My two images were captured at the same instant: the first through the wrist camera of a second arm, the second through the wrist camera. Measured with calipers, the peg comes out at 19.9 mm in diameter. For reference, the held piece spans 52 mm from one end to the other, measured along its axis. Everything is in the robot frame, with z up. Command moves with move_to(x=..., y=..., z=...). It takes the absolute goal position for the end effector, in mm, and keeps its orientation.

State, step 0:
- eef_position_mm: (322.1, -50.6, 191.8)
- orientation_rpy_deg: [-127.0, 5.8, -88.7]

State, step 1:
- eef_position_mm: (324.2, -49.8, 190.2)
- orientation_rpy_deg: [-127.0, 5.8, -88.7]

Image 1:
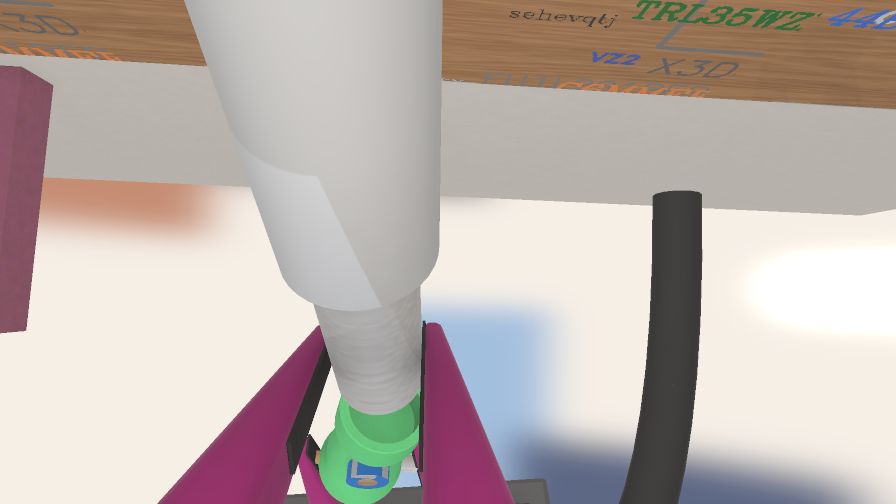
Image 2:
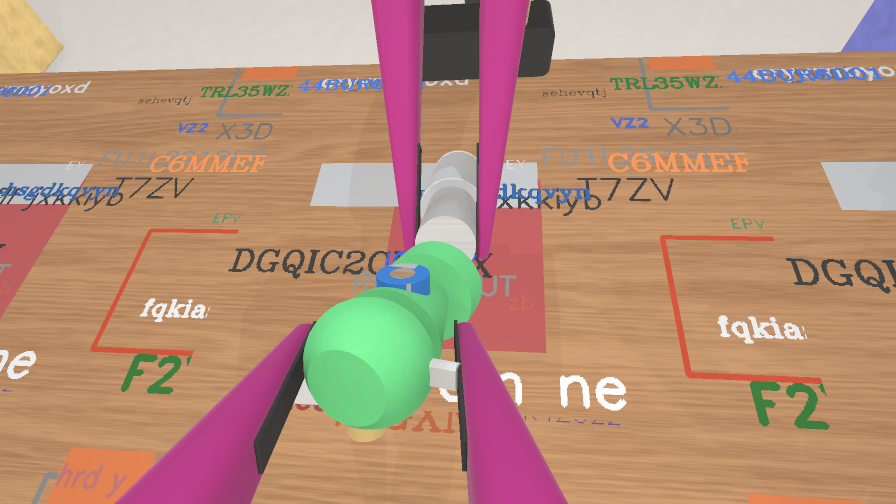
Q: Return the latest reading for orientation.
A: [-127.0, 5.8, -88.7]
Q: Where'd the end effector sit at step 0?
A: (322.1, -50.6, 191.8)
